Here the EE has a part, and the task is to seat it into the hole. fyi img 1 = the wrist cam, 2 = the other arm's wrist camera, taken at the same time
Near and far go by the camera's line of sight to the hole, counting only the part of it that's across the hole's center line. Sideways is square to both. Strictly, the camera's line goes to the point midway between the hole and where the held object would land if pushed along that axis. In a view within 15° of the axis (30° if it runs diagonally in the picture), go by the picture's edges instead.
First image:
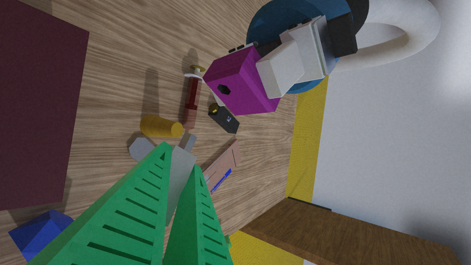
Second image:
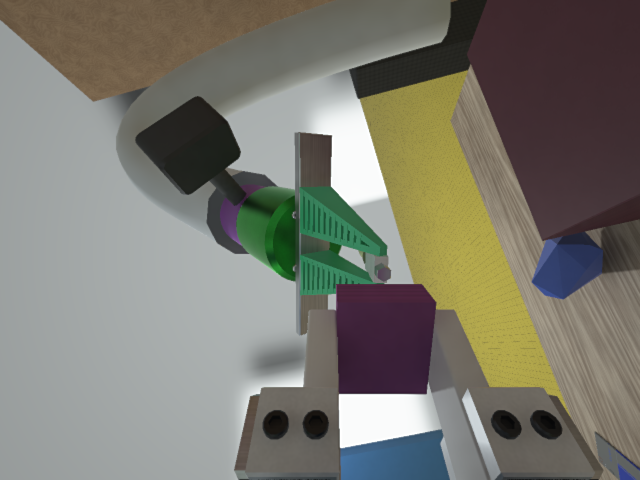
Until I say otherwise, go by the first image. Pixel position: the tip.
(190, 135)
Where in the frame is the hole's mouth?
(223, 89)
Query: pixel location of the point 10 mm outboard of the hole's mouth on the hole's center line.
(215, 104)
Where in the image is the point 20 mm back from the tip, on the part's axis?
(171, 176)
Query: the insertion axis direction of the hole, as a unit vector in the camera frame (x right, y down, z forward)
[0.40, -0.81, 0.43]
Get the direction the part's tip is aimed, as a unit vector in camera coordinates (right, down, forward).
[0.34, -0.86, 0.37]
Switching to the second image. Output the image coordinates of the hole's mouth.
(388, 306)
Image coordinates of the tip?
(384, 274)
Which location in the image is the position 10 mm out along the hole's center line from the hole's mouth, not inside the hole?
(383, 294)
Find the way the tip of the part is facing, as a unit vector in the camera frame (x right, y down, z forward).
[0.00, 0.18, -0.98]
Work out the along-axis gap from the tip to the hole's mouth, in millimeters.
29.3 mm
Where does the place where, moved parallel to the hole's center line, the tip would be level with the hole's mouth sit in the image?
(399, 304)
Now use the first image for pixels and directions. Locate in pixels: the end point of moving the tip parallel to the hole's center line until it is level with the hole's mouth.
(218, 89)
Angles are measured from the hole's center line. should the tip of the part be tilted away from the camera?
yes
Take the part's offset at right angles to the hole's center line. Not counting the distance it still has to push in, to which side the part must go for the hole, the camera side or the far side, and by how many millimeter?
To the camera side, 3.0 mm.
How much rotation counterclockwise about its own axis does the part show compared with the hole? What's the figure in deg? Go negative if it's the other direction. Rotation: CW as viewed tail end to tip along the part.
1.4
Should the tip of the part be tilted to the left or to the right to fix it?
The tip should be tilted to the right.
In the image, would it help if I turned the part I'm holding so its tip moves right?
Yes
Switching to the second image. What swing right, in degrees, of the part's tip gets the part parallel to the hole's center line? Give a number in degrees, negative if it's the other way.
-2.4
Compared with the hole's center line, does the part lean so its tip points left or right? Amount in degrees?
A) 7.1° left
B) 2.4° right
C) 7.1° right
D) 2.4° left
B
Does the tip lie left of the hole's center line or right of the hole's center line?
Right
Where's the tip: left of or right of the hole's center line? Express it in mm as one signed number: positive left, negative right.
-3.7
